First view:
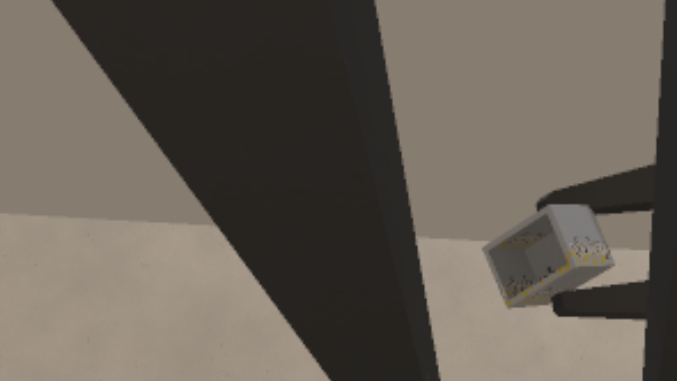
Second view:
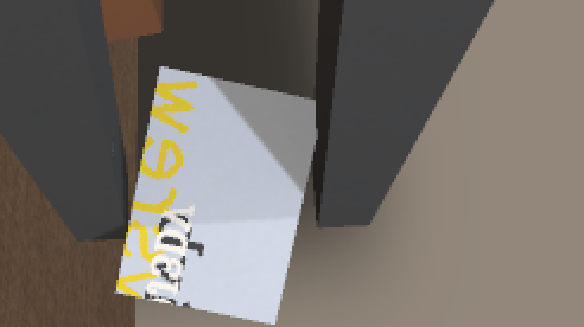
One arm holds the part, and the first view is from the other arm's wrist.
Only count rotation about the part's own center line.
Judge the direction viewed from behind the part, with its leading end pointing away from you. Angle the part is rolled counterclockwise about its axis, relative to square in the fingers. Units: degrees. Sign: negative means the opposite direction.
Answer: -15
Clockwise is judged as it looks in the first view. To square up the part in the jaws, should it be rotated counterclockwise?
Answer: no
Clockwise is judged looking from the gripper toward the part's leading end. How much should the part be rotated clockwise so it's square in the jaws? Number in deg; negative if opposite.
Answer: -15
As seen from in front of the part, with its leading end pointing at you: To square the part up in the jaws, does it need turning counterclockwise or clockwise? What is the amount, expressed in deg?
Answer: clockwise, 15 deg
